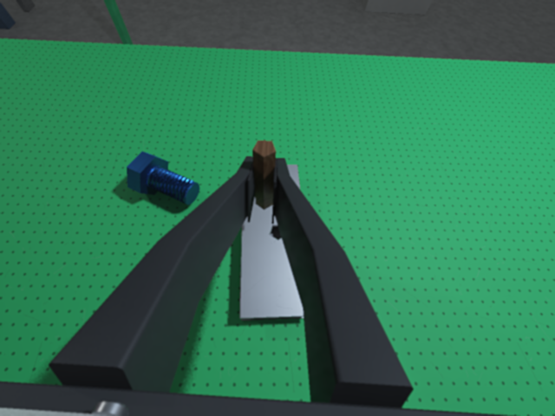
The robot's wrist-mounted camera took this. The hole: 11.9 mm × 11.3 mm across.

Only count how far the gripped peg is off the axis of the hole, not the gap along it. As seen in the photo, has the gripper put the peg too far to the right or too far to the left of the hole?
It has put it too far to the left.
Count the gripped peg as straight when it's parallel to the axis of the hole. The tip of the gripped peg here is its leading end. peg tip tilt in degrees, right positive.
2
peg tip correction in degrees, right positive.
-2
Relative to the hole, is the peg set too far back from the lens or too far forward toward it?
Too far back from the lens, 6.9 mm.
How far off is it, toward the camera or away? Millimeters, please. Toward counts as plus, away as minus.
-6.9 mm
